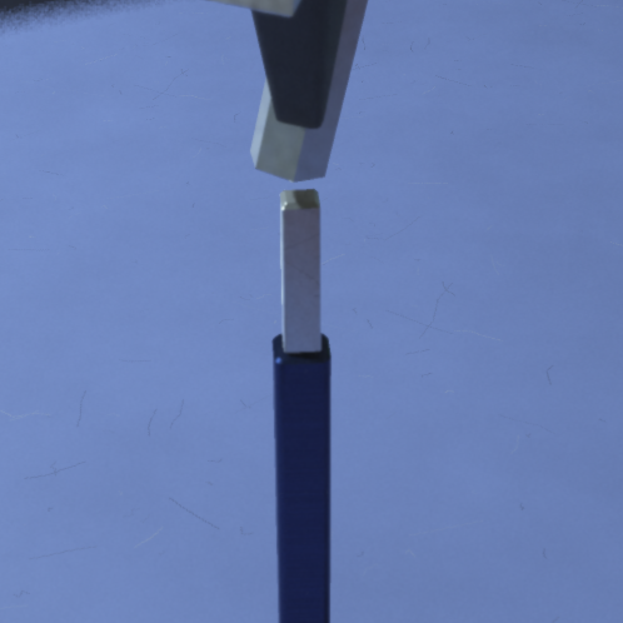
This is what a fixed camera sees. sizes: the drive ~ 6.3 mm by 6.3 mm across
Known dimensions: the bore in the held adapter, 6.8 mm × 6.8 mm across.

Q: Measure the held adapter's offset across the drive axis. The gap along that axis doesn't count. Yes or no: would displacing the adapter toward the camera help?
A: Yes
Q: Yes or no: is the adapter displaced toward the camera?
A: No
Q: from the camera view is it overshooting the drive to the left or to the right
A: to the left
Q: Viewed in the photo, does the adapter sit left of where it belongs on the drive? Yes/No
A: Yes
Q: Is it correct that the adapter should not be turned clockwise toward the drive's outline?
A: Yes
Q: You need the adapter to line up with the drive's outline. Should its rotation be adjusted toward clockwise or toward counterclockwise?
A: It should be adjusted toward counterclockwise.
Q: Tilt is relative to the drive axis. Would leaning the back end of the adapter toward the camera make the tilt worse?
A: No
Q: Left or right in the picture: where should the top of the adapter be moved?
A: Left
